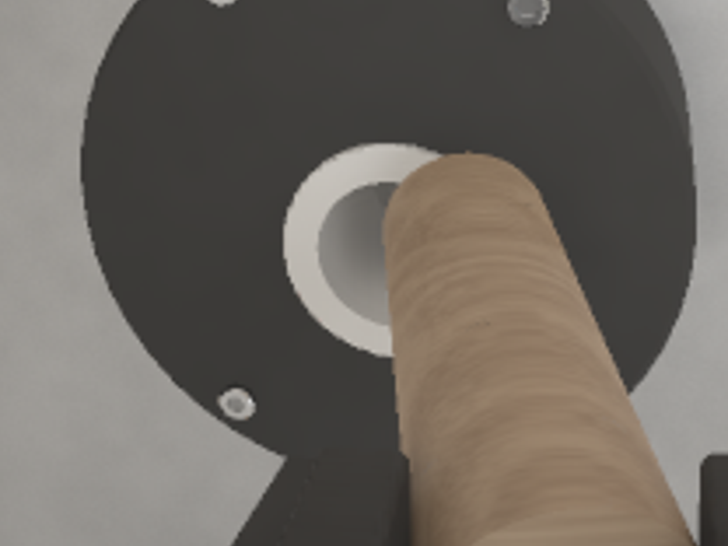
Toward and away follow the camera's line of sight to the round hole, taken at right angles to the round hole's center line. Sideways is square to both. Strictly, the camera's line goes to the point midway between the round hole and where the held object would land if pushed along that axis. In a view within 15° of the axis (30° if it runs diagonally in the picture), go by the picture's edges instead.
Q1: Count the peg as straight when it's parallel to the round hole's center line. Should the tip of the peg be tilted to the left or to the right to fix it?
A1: The tip should be tilted to the right.

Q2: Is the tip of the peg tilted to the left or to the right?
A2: The tip is tilted to the left.

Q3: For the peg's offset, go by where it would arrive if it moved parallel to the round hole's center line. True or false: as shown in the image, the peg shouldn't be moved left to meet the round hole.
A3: False

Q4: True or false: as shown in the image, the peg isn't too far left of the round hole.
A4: True

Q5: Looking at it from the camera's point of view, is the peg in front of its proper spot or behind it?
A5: front

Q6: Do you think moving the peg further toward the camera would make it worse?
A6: Yes

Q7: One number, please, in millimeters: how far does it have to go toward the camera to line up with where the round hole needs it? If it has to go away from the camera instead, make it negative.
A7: -15 mm
